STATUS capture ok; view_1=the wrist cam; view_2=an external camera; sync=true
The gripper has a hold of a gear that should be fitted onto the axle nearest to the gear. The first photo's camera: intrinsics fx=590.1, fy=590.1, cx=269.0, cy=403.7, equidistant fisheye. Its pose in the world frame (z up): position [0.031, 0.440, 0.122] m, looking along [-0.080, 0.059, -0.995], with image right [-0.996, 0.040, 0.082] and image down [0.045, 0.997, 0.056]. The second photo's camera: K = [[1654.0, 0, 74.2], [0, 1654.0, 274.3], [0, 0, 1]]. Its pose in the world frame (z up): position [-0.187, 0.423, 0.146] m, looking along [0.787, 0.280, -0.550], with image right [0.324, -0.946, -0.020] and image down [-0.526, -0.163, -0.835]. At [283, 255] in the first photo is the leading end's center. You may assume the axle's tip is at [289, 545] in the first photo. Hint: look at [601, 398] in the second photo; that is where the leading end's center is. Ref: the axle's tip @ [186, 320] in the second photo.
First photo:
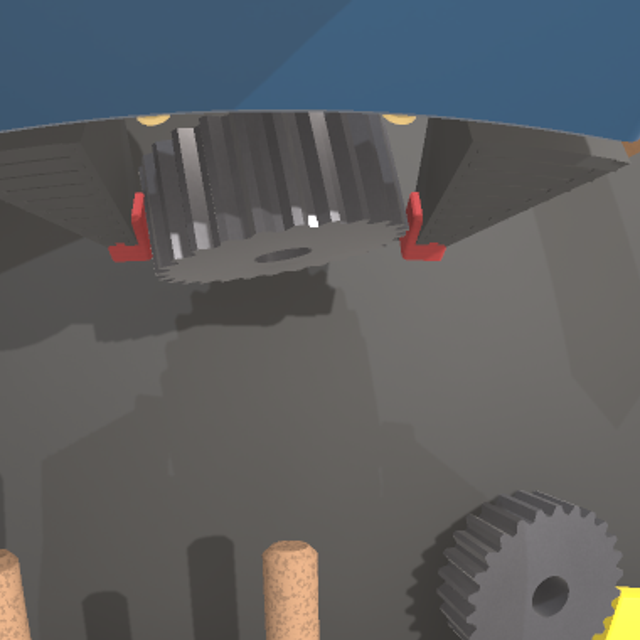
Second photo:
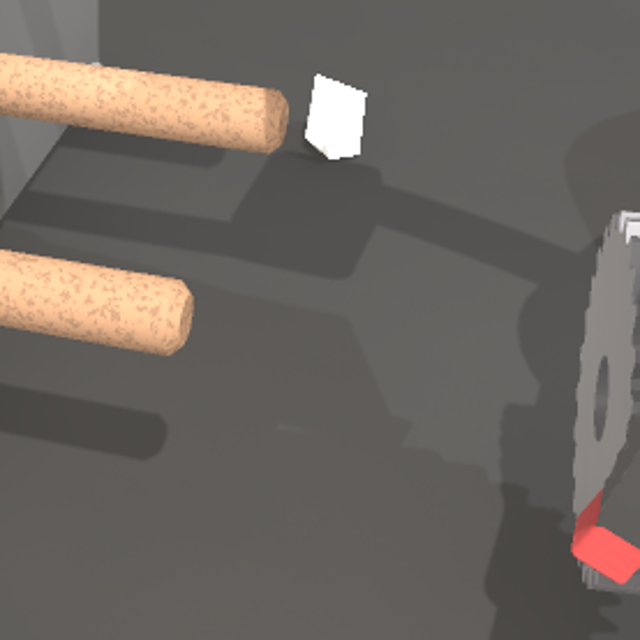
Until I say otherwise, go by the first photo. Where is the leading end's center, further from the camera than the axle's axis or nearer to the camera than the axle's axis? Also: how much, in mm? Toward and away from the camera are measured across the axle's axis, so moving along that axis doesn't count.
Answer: Further, 0.3 mm
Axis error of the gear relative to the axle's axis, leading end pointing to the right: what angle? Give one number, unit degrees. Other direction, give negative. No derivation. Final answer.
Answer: 8
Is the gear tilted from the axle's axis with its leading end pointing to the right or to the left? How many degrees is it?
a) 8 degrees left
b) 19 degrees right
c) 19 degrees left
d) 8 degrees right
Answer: d
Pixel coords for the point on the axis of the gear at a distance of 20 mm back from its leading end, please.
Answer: [266, 168]
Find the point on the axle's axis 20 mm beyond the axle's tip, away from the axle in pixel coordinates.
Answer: [286, 455]
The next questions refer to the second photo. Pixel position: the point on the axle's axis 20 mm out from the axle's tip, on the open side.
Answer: [312, 342]
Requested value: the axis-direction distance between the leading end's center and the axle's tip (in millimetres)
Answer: 62.6 mm
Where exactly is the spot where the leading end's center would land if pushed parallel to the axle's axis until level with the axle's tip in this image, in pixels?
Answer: [184, 324]
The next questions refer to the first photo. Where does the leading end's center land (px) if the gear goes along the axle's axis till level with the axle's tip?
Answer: [294, 545]
